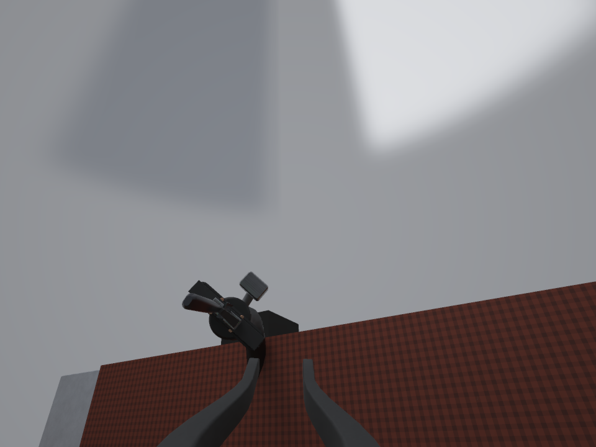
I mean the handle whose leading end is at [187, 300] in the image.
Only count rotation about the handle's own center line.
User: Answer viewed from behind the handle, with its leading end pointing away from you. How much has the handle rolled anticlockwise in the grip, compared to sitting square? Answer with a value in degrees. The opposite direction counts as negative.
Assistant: -8
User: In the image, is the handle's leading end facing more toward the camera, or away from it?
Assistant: Toward
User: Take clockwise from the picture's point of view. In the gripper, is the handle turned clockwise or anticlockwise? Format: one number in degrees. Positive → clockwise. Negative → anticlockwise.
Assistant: -8
